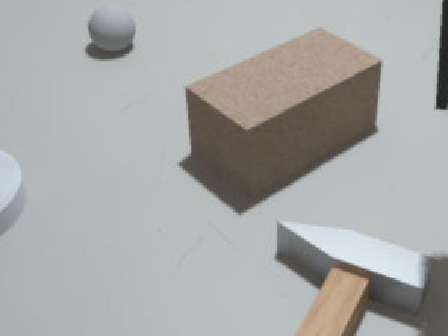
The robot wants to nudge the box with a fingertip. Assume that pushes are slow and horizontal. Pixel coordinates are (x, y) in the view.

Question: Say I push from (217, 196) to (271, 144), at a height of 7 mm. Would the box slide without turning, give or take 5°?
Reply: Yes
